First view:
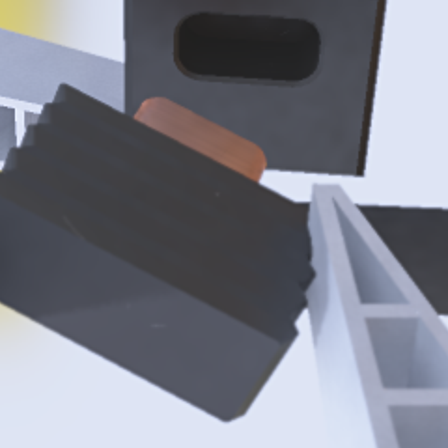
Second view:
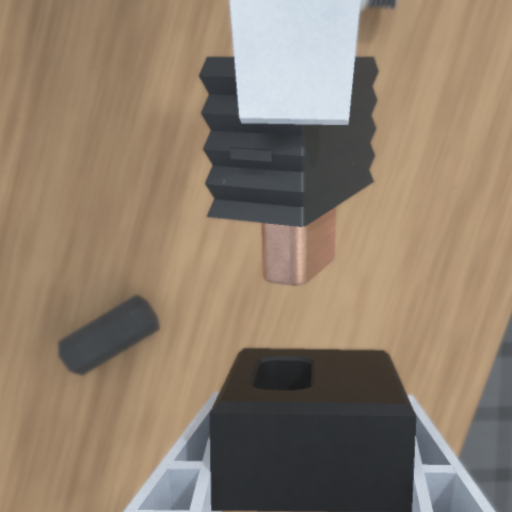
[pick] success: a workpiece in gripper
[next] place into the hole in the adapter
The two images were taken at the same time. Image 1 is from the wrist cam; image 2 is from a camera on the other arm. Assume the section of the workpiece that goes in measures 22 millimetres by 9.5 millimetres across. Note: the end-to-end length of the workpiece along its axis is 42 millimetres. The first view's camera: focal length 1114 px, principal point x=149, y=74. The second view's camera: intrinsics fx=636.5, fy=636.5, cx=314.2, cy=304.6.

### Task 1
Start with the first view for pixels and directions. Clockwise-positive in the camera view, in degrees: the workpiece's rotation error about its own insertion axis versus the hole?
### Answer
20°

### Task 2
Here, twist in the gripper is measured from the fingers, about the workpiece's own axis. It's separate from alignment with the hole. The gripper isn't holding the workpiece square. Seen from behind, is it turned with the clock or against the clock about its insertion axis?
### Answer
It's turned with the clock.

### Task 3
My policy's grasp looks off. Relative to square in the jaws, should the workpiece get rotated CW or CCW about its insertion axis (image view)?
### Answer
CCW

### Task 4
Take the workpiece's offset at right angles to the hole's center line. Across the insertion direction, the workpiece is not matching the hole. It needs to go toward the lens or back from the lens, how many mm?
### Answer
Toward the lens, 4 mm.

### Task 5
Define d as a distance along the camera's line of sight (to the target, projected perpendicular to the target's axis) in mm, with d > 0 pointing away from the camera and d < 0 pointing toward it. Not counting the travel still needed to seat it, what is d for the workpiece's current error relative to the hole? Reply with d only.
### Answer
4
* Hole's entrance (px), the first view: x=248, y=49
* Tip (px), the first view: x=200, y=141
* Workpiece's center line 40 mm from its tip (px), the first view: x=117, y=303
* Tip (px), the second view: x=300, y=268
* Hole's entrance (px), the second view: x=283, y=371
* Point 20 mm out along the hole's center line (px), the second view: x=284, y=284
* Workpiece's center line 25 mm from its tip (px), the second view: x=300, y=147
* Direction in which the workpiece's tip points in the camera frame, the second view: [-0.01, 0.93, 0.37]
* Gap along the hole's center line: 25 mm
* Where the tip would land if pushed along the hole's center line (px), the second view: x=299, y=380
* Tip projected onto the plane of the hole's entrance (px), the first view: x=211, y=65

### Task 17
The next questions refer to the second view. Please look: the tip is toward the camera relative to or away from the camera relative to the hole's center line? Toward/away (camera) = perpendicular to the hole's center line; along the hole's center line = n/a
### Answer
Toward

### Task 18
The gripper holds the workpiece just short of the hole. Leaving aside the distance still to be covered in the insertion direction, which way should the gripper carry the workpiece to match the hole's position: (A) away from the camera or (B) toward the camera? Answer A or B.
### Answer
A
